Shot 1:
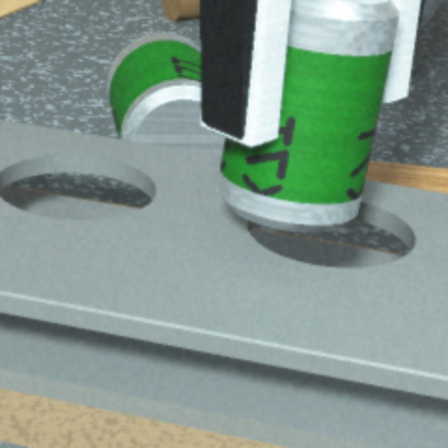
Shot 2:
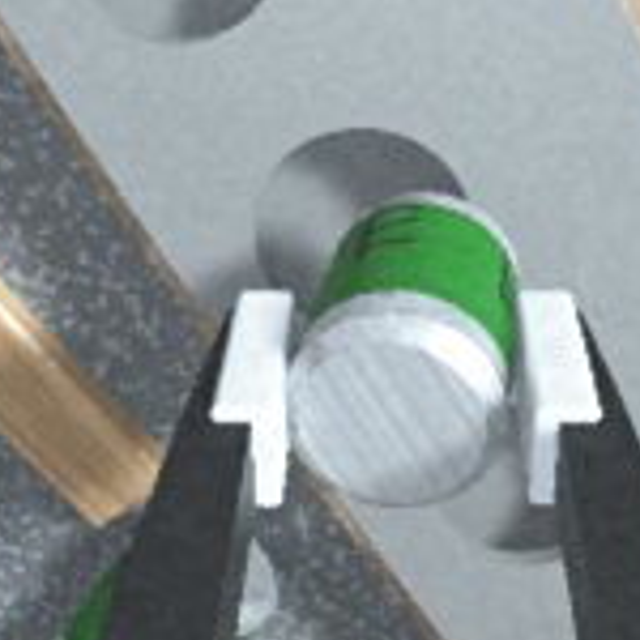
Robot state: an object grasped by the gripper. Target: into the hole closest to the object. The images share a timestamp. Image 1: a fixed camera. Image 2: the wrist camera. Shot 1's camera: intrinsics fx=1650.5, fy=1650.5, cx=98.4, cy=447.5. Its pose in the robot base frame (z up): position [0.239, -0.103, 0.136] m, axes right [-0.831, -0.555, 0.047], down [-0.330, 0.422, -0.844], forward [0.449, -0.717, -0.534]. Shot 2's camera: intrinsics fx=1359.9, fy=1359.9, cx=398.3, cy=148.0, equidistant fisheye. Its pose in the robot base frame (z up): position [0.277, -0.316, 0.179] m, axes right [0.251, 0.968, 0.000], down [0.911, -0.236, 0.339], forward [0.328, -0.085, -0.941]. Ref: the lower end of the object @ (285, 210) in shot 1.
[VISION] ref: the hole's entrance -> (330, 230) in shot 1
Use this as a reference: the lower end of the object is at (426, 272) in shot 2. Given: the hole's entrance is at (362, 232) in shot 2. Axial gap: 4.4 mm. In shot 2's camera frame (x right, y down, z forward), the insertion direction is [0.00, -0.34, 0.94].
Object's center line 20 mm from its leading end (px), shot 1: (308, 91)
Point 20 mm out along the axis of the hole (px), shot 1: (346, 116)
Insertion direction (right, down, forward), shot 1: [-0.05, 0.84, 0.53]
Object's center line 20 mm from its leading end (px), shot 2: (409, 349)
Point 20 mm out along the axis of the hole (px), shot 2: (357, 302)
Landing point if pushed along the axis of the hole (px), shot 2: (425, 258)
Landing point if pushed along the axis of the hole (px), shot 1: (282, 235)
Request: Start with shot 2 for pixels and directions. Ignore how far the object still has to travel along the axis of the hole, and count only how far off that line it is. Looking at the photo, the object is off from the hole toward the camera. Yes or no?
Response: No
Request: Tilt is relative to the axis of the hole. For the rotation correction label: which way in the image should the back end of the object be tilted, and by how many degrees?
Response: Right, 6.6°
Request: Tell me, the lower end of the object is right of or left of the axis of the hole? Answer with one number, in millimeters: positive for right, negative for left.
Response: 8
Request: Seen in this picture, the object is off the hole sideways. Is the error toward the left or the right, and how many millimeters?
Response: Toward the right, 8 mm
